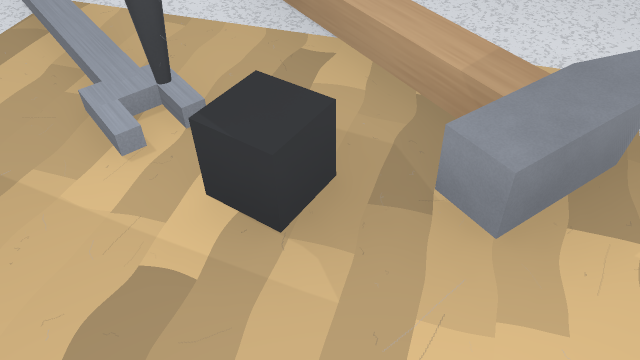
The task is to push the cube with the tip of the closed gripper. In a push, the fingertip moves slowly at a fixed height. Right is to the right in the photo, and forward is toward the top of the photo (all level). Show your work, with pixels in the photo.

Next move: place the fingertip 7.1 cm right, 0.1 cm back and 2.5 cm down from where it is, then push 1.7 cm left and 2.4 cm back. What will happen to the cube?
Center of mass: (267, 148)
Path: (347, 123) to (305, 163)
Looking along the push, its line passes 1.1 cm left of the center of mass.
Pushing on the left turns it clockwise.
Answer: It slides, and turns clockwise by about 30° (seen from above).
